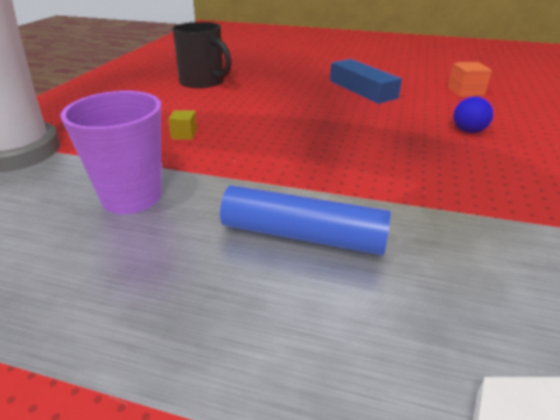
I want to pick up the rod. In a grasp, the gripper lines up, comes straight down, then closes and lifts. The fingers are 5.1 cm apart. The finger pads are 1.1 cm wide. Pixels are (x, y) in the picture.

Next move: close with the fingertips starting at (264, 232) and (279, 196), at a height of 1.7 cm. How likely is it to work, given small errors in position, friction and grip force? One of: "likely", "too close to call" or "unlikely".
likely
